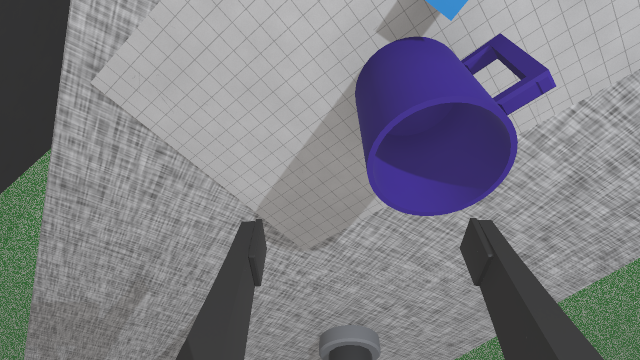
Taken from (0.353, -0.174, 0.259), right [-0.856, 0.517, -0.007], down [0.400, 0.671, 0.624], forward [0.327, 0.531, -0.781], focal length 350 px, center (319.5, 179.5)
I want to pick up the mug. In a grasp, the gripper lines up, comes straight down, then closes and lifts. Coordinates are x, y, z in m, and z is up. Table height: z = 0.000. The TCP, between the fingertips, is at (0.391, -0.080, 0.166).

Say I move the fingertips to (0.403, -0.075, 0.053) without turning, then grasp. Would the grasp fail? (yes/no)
no

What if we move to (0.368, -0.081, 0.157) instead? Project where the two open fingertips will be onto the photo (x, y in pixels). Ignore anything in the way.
(314, 194) and (515, 193)

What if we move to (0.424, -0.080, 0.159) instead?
(207, 247) and (384, 247)

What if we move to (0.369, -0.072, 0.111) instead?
(323, 145) and (477, 144)

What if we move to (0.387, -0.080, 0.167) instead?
(273, 233) and (477, 232)

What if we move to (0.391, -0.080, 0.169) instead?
(263, 241) and (467, 240)

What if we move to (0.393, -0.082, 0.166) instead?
(258, 231) and (459, 230)

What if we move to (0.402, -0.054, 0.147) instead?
(283, 244) and (445, 243)

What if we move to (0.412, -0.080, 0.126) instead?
(241, 188) and (397, 187)
